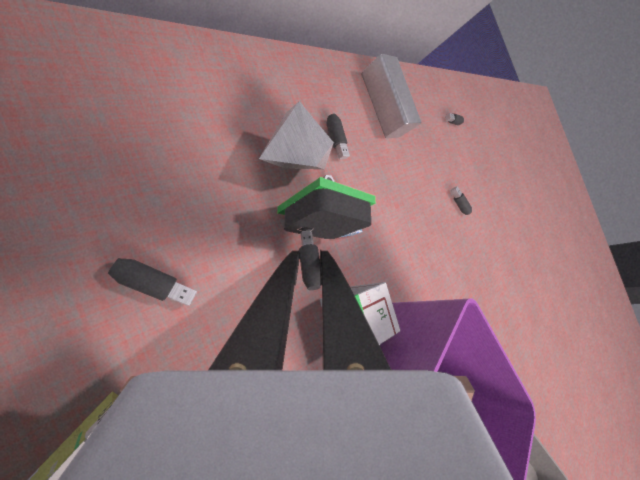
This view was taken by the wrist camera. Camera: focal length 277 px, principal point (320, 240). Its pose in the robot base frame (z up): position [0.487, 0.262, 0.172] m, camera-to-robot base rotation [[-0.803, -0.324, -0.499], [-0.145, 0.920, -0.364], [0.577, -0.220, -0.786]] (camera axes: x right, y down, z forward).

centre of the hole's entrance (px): (306, 229)
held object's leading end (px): (306, 233)
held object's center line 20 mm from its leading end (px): (309, 259)
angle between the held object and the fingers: 40°
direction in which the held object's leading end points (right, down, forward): [-0.14, -0.88, 0.46]
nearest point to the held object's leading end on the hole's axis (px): (306, 232)
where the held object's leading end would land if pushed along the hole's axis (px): (306, 229)
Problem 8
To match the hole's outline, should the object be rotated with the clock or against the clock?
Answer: with
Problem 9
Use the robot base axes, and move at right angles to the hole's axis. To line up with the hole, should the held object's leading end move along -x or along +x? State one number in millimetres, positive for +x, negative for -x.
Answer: 0.8
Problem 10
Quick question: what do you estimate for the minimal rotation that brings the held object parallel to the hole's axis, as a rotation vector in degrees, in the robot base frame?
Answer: [-14, -3, 0]
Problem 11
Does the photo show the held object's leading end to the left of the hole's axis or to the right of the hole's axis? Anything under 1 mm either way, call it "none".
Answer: none
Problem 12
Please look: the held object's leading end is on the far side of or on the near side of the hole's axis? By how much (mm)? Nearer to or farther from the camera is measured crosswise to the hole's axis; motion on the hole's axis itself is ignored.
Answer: Unclear from this view: probably between 6.0 mm to the near side and 4.0 mm to the far side. I'd look again from closer, or from another side.
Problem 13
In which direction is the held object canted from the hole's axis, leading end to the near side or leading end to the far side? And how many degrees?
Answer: 12° to the far side
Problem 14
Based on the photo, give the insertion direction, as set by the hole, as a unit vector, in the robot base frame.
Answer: [0.18, -0.98, 0.00]
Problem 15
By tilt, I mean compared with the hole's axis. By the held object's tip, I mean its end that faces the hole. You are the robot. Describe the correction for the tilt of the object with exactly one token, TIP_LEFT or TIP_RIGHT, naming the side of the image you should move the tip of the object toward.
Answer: TIP_RIGHT
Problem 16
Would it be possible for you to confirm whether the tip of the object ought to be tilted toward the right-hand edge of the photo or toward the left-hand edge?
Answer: It ought to be tilted toward the right-hand edge.
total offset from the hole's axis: 1.7 mm
